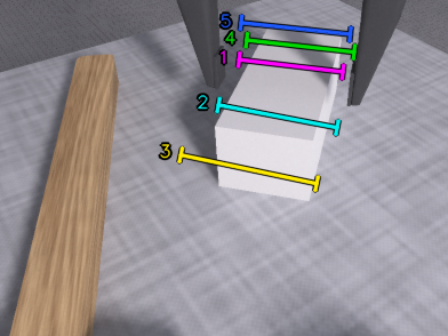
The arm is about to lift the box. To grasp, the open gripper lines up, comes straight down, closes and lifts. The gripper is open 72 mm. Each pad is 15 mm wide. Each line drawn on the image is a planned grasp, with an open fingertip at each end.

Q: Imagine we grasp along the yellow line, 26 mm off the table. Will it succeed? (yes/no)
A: no
